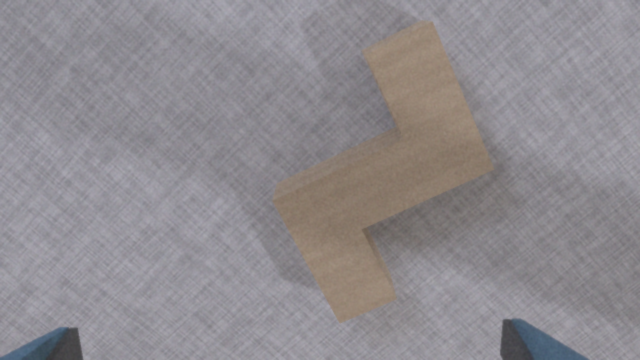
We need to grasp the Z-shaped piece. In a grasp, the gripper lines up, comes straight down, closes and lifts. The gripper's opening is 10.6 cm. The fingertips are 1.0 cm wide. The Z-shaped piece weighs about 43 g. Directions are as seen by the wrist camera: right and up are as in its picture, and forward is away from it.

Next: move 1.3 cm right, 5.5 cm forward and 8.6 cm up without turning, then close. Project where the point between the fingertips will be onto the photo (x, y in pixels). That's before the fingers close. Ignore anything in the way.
[335, 50]

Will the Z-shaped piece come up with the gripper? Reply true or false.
false
